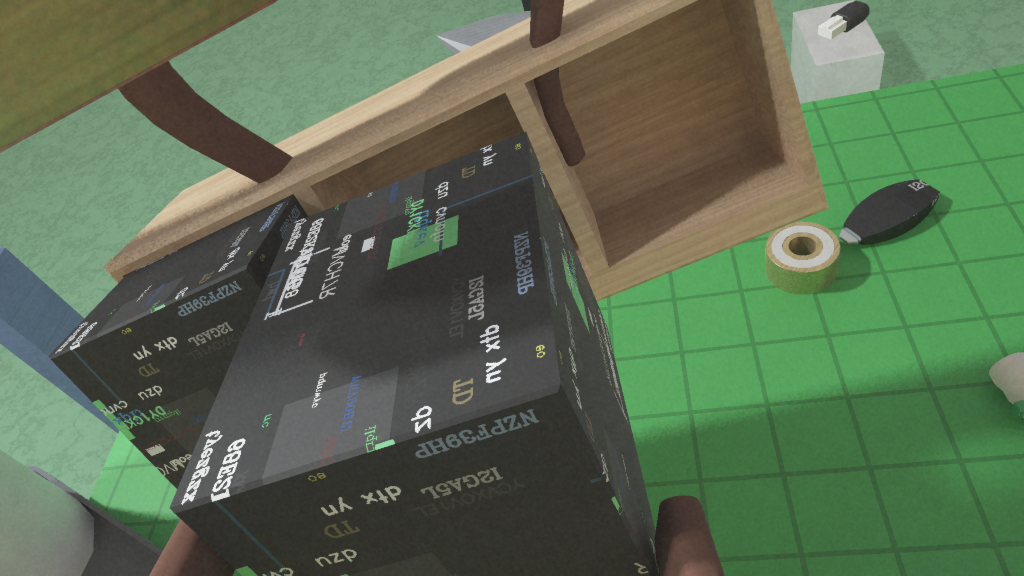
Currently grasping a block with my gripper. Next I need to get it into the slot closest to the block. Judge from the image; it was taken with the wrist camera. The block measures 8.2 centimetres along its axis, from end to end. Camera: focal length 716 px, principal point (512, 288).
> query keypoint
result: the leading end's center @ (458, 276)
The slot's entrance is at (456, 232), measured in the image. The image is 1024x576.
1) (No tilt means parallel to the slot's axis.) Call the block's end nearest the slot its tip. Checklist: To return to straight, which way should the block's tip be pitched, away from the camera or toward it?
The tip should be pitched 5° away from the camera.

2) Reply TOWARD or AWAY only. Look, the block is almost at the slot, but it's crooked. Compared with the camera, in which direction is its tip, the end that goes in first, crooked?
TOWARD

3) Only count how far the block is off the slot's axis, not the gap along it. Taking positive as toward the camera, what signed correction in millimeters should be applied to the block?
-2.4 mm

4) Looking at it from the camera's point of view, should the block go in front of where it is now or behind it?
behind

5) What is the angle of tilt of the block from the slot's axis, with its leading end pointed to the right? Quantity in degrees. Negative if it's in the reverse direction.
-2

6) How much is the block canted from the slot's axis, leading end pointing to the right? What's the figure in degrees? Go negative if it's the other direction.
-2

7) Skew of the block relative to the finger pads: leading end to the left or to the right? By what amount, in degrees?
2° left

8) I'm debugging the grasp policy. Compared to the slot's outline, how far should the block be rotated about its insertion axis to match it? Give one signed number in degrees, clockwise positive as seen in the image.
-3°

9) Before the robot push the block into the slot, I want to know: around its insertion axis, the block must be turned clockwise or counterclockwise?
Counterclockwise

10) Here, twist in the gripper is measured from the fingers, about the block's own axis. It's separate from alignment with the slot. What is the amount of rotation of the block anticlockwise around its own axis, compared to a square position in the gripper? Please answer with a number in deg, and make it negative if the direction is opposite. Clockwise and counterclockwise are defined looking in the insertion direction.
+23

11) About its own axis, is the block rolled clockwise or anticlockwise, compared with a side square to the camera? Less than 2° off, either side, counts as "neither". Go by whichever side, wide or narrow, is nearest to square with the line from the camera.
anticlockwise

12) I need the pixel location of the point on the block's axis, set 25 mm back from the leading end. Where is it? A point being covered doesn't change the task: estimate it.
(455, 340)

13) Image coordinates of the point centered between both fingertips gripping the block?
(449, 520)

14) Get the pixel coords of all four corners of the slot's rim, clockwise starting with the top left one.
(310, 186), (505, 92), (592, 274), (415, 347)

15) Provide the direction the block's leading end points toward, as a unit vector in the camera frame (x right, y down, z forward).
[-0.04, -0.58, 0.82]

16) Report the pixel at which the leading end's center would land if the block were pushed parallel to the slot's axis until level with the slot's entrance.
(463, 225)
